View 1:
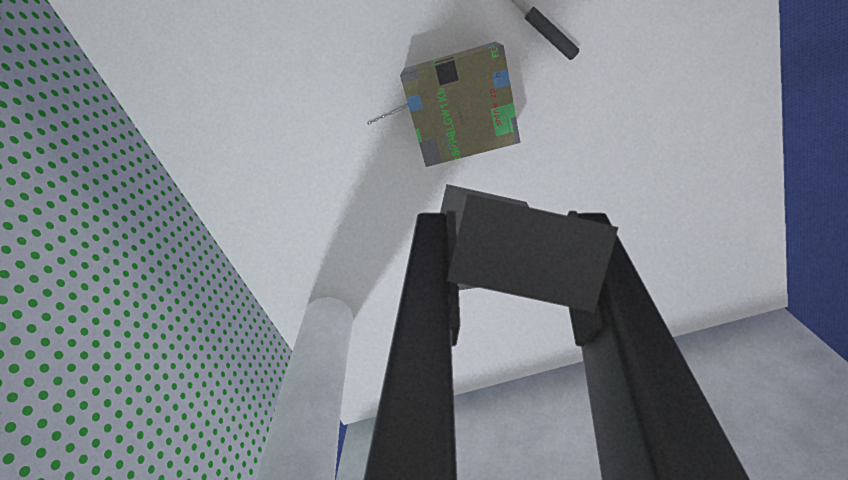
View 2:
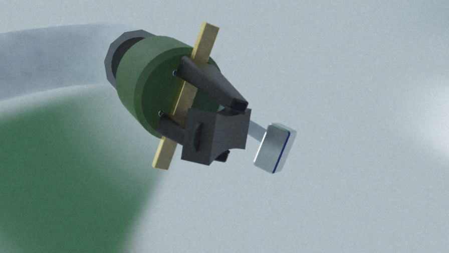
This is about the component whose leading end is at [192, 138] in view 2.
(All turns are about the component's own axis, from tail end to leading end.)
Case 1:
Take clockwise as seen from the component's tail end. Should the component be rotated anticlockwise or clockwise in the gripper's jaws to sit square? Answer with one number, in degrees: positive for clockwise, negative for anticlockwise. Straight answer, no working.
-12
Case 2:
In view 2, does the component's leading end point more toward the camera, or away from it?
Toward
